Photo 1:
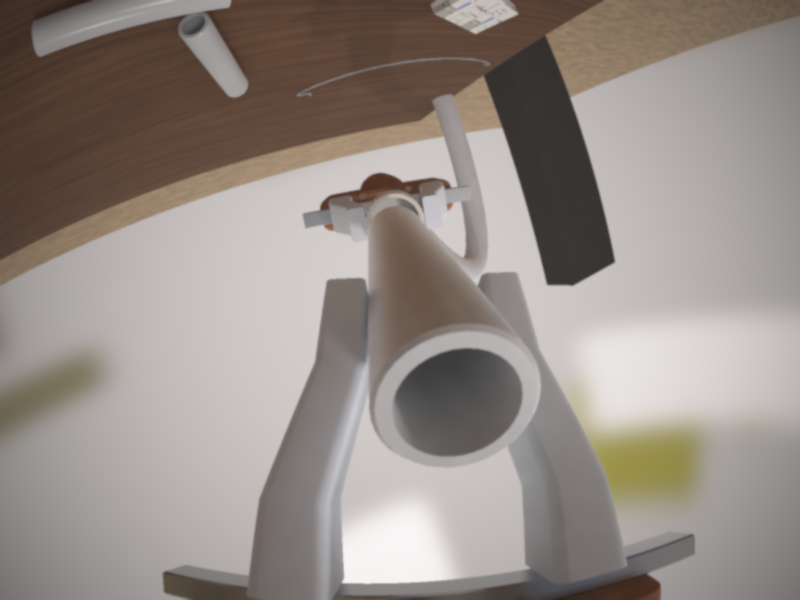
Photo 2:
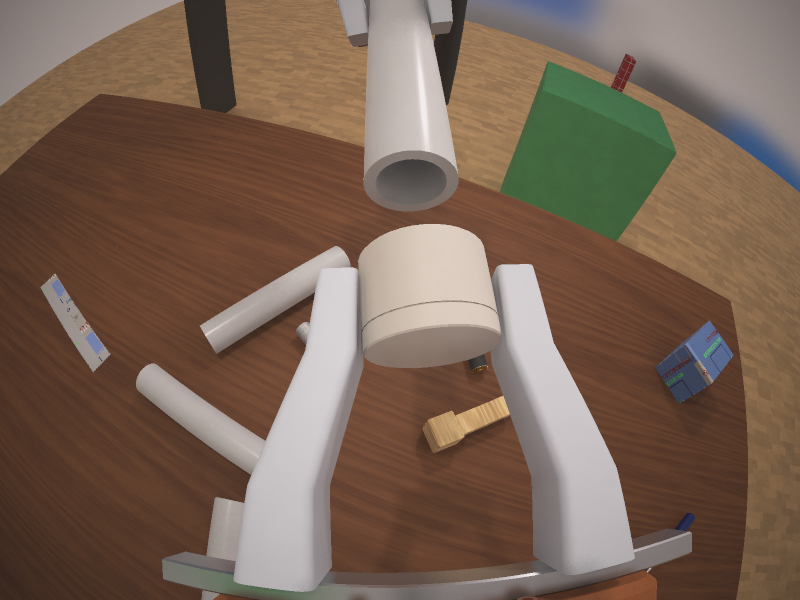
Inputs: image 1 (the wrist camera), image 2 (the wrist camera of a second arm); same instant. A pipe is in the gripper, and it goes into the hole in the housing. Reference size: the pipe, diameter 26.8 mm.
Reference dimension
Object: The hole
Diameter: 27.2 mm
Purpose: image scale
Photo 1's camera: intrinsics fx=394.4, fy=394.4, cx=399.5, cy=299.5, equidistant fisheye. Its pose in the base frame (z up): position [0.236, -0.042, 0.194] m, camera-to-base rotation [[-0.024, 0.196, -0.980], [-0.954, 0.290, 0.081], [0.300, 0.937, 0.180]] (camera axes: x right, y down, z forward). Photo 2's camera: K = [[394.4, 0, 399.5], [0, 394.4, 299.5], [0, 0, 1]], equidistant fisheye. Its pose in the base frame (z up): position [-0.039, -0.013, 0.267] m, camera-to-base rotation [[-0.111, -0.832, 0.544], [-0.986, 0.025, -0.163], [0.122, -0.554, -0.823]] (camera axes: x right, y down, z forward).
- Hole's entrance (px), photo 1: [395, 222]
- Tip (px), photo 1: [396, 233]
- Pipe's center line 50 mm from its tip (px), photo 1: [405, 259]
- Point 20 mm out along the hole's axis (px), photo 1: [395, 228]
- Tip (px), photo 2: [411, 183]
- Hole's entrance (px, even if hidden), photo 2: [421, 259]
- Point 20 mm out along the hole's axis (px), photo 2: [413, 197]
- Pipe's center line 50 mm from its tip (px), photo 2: [403, 82]
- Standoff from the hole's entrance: 24 mm
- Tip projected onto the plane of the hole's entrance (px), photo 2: [421, 256]
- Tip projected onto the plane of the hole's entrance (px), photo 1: [395, 225]
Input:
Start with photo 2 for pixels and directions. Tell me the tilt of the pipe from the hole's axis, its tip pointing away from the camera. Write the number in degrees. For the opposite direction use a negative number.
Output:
0
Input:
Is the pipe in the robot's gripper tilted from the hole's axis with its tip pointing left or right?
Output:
Left
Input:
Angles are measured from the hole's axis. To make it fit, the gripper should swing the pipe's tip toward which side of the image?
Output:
Right
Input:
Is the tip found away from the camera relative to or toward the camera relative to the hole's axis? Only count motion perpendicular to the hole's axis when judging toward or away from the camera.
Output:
Toward
